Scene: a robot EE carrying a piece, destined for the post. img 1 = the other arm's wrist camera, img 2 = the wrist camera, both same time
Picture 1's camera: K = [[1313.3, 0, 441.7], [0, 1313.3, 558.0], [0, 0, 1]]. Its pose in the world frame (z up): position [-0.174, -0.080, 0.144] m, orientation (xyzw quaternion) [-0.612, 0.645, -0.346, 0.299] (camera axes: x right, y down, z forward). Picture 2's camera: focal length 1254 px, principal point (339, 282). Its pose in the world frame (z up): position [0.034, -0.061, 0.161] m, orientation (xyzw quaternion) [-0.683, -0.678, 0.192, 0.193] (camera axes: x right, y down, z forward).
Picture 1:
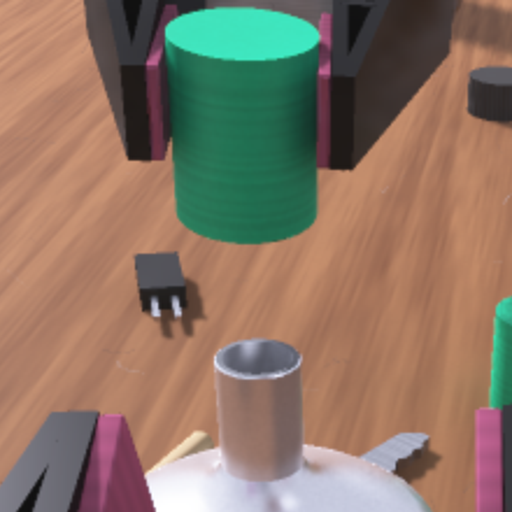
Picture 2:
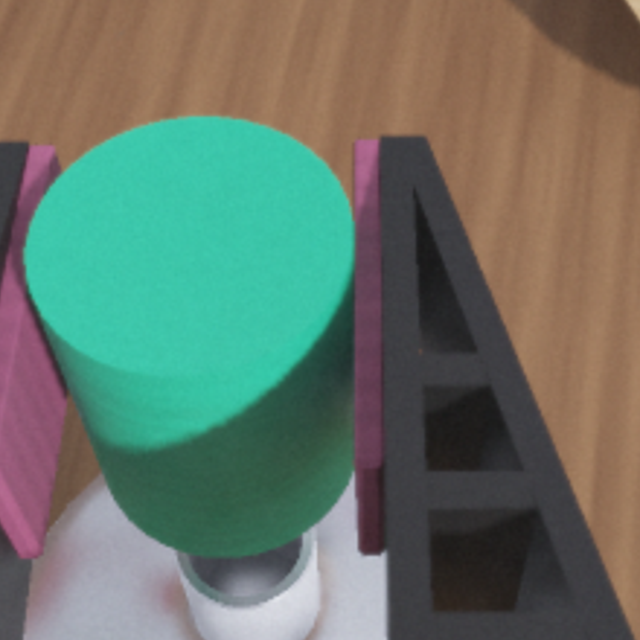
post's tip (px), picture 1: (257, 357)
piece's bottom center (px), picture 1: (247, 212)
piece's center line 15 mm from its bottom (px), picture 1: (244, 101)
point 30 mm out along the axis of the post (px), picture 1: (247, 148)
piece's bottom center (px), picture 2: (231, 438)
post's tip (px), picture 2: (244, 538)
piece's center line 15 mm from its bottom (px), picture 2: (207, 320)
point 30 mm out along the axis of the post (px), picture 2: (214, 379)
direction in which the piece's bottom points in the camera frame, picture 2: [0.03, 0.59, 0.81]
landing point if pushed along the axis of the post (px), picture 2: (249, 541)
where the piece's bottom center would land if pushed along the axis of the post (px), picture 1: (254, 356)

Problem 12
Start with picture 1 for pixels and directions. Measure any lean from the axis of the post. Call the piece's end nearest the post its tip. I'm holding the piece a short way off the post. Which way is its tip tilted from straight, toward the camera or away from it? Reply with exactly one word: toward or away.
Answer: away
